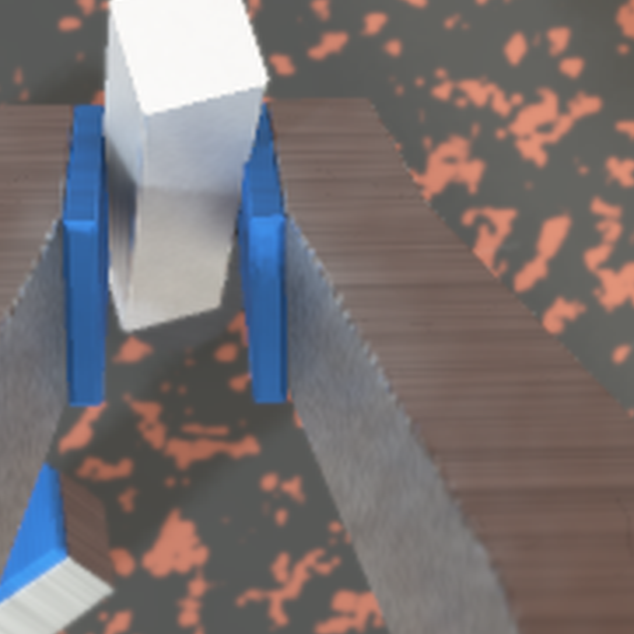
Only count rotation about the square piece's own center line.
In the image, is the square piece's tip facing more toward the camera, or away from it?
away
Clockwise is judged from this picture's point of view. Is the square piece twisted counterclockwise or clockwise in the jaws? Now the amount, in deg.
15° counterclockwise
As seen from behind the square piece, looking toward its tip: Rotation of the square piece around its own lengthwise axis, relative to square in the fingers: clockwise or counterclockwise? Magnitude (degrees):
15° counterclockwise
